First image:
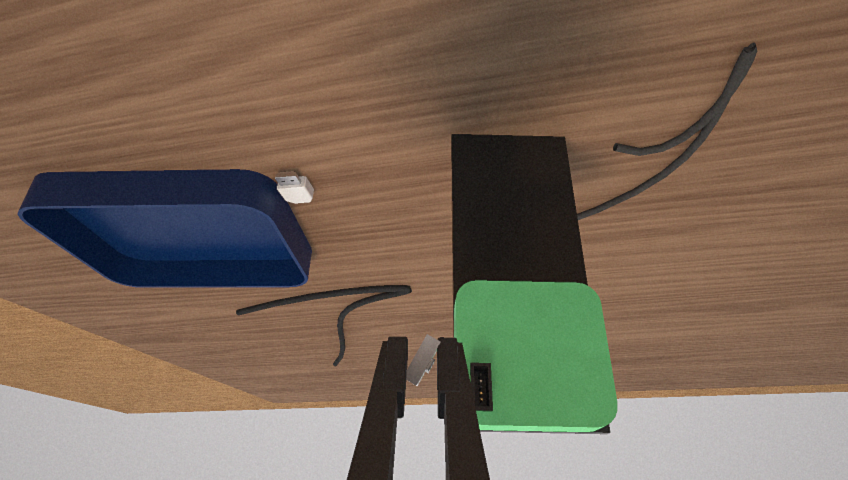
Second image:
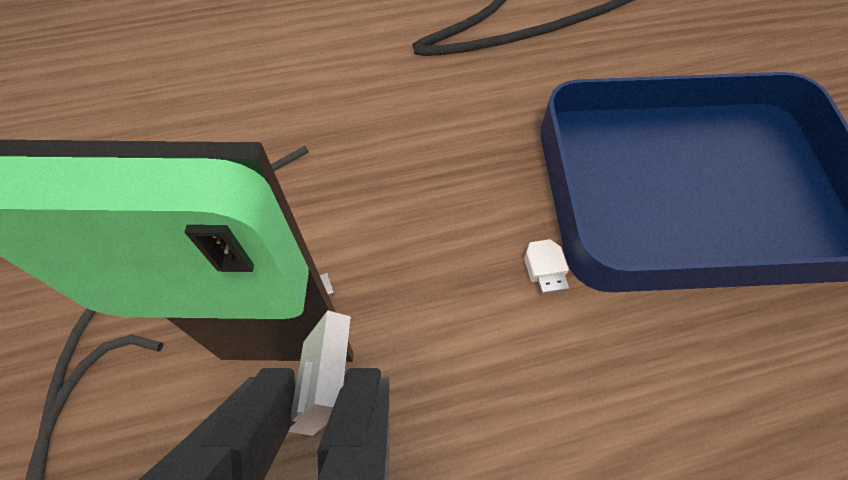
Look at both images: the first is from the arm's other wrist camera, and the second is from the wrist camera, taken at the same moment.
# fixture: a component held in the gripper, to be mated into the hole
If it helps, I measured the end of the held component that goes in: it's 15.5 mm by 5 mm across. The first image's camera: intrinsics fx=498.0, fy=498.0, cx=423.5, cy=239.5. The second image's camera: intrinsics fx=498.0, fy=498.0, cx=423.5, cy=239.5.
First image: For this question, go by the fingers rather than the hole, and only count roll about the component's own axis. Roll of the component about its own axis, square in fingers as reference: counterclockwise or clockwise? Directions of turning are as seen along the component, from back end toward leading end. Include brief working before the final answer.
Across its leading end, its midline runs from [416, 361] to [427, 367]
Square in the fingers, that would run from [415, 364] to [428, 364]
So it's rolled about 29° clockwise
=> Clockwise
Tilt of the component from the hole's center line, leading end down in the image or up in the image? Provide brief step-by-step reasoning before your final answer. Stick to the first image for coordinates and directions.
Leading end at [422, 364]
10 mm back along its center line: [422, 361]
If it were straight, that would be at [422, 357]
The difference has a component of 4.7 px down in the image
At about 2.71 px/mm, that's 4.7 / 2.71 = 1.7 mm
Its back end leans asin(1.7 / 10) = 10° that way, so its leading end points up in the image
=> Up
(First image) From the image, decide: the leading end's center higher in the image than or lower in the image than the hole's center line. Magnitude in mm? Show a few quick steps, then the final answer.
Leading end at [422, 364], hole at [481, 385]
Gap along the axis ≈ 15.6 mm
Pushed straight in, it lands at [421, 374]
Its miss has a component of 11.5 px up in the image
Scale that way ≈ 2.47 px/mm
Offset = 11.5 / 2.47 = 4.7 mm
=> Higher, 4.7 mm
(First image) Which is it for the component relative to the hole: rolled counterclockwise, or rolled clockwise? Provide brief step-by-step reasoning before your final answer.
Across its leading end, its midline runs from [416, 361] to [427, 367]
Matched to the hole, that would run from [415, 364] to [428, 364]
So it's rolled about 29° clockwise
=> Clockwise
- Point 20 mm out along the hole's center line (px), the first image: [487, 373]
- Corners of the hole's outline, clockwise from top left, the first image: [473, 365], [487, 366], [489, 406], [475, 406]
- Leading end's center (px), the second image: [326, 328]
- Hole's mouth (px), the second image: [221, 253]
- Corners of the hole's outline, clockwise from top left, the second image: [193, 235], [220, 236], [245, 269], [221, 269]
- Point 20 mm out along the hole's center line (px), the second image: [200, 340]
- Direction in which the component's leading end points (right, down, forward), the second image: [0.00, -0.78, 0.63]
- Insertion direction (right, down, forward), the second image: [0.01, -0.88, 0.48]
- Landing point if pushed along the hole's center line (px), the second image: [333, 263]
